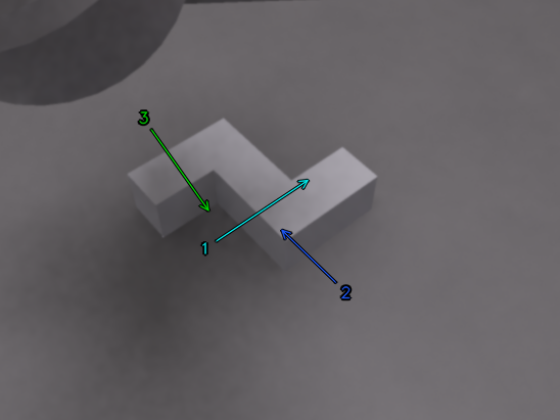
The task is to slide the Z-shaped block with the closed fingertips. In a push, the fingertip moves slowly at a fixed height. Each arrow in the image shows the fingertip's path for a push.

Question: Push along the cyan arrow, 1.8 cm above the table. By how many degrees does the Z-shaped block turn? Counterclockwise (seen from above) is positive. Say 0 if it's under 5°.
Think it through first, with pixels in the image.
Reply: The push goes from [216, 241] to [307, 180].
In the image, it goes mostly right.
The center of mass is at [253, 192]. Projected to the push's height, it's at [252, 184].
The push's line passes below the center of mass.
Pushing right, below the center of mass, turns it counterclockwise.
Answer: 44
